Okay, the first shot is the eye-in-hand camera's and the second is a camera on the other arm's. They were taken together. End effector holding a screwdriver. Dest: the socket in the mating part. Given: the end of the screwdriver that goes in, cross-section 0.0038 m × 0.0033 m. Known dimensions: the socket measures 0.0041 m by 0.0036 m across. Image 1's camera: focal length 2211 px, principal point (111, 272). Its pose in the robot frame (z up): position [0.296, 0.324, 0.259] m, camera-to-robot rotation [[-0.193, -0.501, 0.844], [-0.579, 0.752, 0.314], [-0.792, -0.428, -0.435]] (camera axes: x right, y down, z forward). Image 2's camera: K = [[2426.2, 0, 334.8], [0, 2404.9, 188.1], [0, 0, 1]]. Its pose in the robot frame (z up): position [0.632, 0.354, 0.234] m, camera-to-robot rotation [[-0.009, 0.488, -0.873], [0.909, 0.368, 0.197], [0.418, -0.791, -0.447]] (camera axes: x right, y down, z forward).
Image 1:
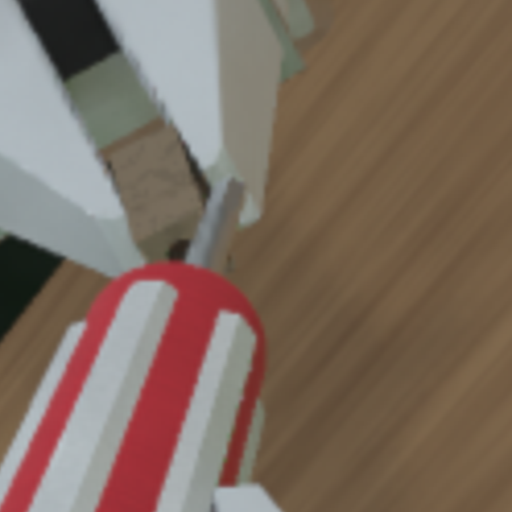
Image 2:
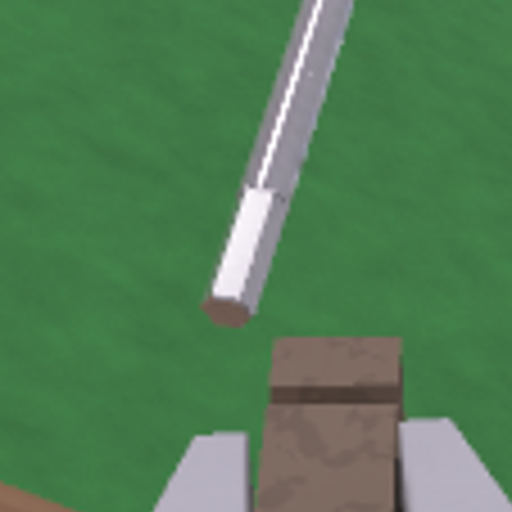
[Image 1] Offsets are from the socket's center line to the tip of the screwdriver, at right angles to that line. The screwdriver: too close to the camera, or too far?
Too close
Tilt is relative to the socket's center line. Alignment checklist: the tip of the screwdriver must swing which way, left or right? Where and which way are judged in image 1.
left
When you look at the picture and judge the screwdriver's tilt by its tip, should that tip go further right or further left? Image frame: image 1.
The tip should go further left.
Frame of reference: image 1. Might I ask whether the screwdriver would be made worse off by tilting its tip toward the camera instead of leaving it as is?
No
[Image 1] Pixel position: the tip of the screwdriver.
(230, 192)
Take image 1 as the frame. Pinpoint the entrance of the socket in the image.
(185, 255)
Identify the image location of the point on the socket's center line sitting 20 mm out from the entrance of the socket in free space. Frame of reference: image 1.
(214, 346)
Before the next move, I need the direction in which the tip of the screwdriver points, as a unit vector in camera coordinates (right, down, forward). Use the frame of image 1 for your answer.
[0.16, -0.34, 0.93]
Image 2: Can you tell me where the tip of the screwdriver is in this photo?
(226, 313)
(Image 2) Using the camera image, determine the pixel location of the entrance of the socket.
(341, 386)
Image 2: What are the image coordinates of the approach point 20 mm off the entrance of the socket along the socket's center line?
(353, 217)
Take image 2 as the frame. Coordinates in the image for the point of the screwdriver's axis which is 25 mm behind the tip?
(310, 55)
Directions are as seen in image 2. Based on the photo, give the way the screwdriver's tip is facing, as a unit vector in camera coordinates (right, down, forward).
[-0.22, 0.73, -0.64]
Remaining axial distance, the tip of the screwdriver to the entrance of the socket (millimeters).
1.5 mm
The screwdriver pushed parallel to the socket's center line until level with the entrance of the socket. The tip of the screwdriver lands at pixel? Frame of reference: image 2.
(224, 327)
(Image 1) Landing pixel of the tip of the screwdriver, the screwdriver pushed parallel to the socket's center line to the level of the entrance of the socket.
(228, 186)
